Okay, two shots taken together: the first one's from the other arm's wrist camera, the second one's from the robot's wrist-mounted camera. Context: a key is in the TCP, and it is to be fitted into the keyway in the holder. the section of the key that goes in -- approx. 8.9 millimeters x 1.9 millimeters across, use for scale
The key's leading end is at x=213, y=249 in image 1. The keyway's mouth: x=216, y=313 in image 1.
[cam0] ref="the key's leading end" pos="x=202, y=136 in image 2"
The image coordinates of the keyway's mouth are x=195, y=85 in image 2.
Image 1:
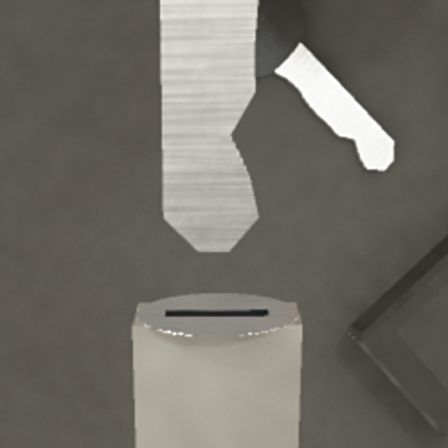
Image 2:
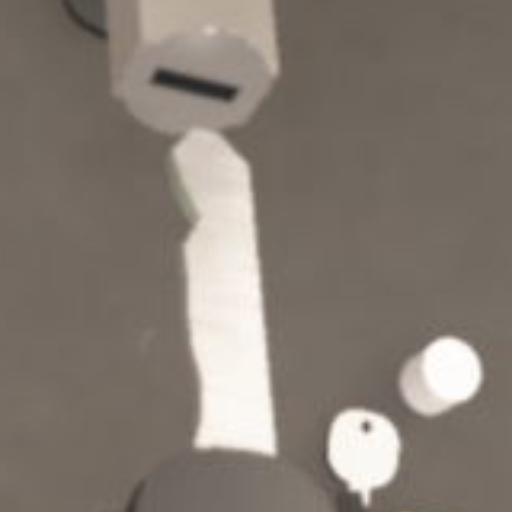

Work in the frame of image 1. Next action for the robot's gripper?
It's lined up and straight, so slide it straight in.
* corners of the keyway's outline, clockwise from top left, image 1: x=166, y=310, x=268, y=309, x=269, y=316, x=164, y=317
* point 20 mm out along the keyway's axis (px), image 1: x=217, y=83
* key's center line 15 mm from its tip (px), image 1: x=214, y=72
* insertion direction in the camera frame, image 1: [0.02, 0.92, 0.39]
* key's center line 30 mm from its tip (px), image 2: x=225, y=414
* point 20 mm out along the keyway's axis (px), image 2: x=210, y=262
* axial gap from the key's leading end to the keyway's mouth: 6 mm
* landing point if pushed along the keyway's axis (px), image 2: x=197, y=85
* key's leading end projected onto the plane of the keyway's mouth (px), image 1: x=213, y=313
